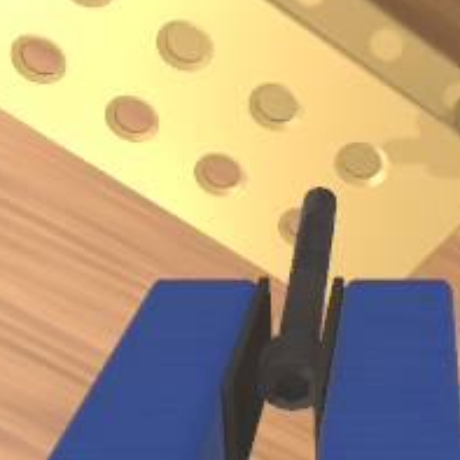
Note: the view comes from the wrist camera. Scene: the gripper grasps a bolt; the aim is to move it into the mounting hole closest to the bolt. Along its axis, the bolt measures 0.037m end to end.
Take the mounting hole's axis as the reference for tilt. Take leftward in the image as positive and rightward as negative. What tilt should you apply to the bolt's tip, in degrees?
-4°

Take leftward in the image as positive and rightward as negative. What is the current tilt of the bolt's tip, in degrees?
4°

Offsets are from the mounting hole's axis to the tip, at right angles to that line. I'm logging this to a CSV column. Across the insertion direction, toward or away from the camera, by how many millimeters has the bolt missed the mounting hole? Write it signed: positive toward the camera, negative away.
1.4

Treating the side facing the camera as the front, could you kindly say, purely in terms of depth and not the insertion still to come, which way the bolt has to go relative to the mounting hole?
Toward the back

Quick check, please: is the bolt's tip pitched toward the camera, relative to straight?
No

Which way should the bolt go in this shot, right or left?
It should go right.
